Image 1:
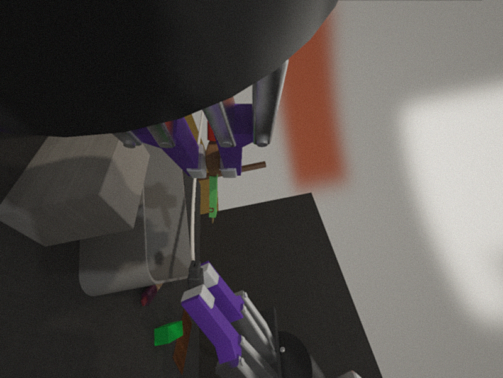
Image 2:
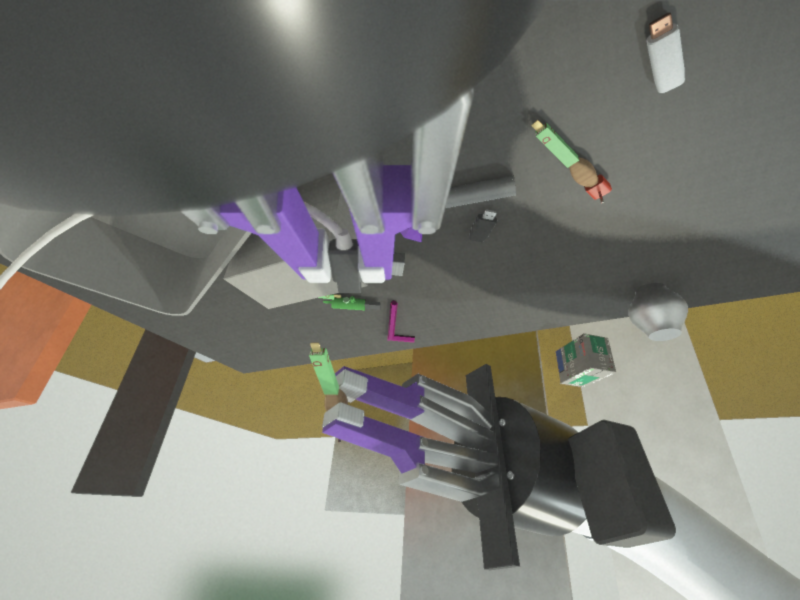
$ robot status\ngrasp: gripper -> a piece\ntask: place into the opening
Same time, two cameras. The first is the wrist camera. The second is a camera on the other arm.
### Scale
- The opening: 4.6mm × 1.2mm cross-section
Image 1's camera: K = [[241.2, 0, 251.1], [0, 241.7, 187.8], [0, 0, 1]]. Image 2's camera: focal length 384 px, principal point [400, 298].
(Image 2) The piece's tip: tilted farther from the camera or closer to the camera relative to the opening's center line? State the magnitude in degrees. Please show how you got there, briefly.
Tip at [314, 343]
30 mm back along its center line: [328, 381]
If it were straight, that would be at [323, 378]
The difference has a component of 4.8 px closer to the camera
At about 1.66 px/mm, that's 4.8 / 1.66 = 2.9 mm
Its back end leans asin(2.9 / 30) = 6° that way, so its tip points farther from the camera
Answer: Farther, 6 deg

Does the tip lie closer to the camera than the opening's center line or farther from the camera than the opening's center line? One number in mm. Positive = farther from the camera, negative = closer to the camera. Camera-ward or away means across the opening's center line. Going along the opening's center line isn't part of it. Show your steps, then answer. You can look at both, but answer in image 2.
Image 2: tip at [314, 343], opening at [350, 288]
Image 1: tip at [212, 221], opening at [194, 264]
Let g be the gap along the axis, d the offset away from image 2's camera, and s the offset to the right in image 2
s ≈ -20.0 mm
In image 2 it looks 22.7 mm out along the axis: 0.71 g - 0.7 d - 0.06 s = 22.7
In image 1 it looks 27.5 mm out along the axis: 0.77 g + 0.34 d - 0.54 s = 27.5
Solving: g = 24.3 mm, d = -6.0 mm
Answer: -6.0

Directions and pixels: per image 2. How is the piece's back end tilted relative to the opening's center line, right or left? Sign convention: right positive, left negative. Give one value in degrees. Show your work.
Tip at [314, 343]
30 mm back along its center line: [328, 381]
If it were straight, that would be at [323, 378]
The difference has a component of 4.1 px right
At about 2.0 px/mm, that's 4.1 / 2.0 = 2.0 mm
Its back end leans asin(2.0 / 30) = 4° that way, so its tip points left
Answer: 4

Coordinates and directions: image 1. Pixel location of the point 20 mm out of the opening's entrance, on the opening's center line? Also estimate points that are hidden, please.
[192, 240]

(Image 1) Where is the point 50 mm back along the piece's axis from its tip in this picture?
[214, 156]

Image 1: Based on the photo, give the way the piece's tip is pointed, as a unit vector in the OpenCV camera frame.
[-0.09, 0.88, 0.47]

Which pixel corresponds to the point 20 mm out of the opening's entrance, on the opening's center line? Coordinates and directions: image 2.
[354, 318]

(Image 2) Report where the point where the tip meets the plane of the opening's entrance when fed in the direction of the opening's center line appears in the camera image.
[304, 307]

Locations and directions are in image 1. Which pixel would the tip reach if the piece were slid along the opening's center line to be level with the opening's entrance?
[214, 249]
